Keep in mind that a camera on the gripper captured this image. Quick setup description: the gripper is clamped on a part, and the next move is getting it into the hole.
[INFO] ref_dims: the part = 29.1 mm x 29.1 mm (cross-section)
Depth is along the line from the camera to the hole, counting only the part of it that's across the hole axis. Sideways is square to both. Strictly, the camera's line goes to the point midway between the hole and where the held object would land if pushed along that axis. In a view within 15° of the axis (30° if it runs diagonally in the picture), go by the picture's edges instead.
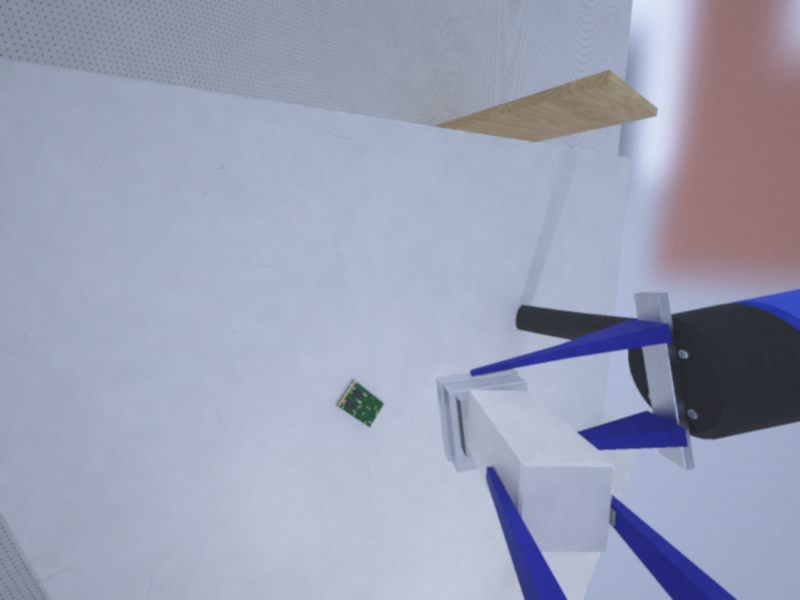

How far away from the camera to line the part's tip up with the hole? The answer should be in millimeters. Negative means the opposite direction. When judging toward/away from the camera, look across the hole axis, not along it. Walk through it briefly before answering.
Tip at [495, 417], hole at [492, 426]
Gap along the axis ≈ 4.4 mm
Pushed straight in, it lands at [492, 414]
Its miss has a component of 9.2 px closer to the camera
Scale that way ≈ 1.81 px/mm
Offset = 9.2 / 1.81 = 5.1 mm
So: 5.1
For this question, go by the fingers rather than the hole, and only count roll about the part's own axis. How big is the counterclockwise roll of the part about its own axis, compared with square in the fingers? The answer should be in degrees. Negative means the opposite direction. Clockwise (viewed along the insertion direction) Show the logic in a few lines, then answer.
Across its tip, its midline runs from [469, 417] to [522, 417]
Square in the fingers, that would run from [469, 417] to [522, 417]
So it's rolled about 0°
So: 0
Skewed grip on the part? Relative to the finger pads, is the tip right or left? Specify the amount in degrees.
2° left
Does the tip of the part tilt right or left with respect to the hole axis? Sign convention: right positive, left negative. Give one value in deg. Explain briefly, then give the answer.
Tip at [495, 417]
50 mm back along its center line: [542, 478]
If it were straight, that would be at [551, 473]
The difference has a component of 9.5 px left
At about 2.81 px/mm, that's 9.5 / 2.81 = 3.4 mm
Its tail end leans asin(3.4 / 50) = 4° that way, so its tip points right
So: 4
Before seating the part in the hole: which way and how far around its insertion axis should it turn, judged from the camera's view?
counterclockwise 8°
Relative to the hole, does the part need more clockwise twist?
No.
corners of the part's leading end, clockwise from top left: [470, 391], [523, 391], [520, 443], [468, 443]
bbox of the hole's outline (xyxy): [461, 394, 523, 459]
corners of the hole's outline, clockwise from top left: [461, 402], [517, 394], [523, 450], [467, 459]
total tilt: 4°
